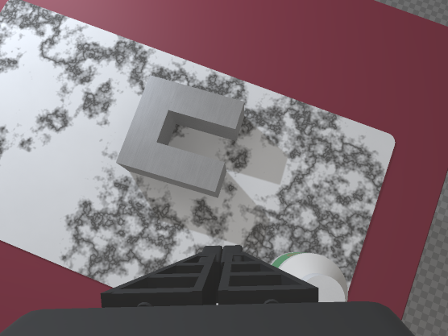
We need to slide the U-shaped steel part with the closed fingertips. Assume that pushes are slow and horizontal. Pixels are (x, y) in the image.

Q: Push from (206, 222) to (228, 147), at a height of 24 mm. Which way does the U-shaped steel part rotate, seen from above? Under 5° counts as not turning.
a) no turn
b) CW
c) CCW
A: c
